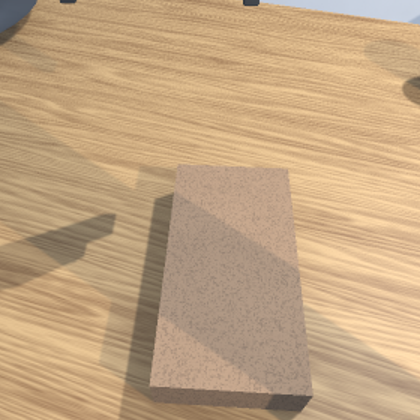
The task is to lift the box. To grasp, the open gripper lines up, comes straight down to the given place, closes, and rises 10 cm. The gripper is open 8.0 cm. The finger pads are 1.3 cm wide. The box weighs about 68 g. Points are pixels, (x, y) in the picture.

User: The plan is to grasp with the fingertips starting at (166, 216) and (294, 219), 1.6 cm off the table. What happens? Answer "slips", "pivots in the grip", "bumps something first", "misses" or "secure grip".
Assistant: secure grip
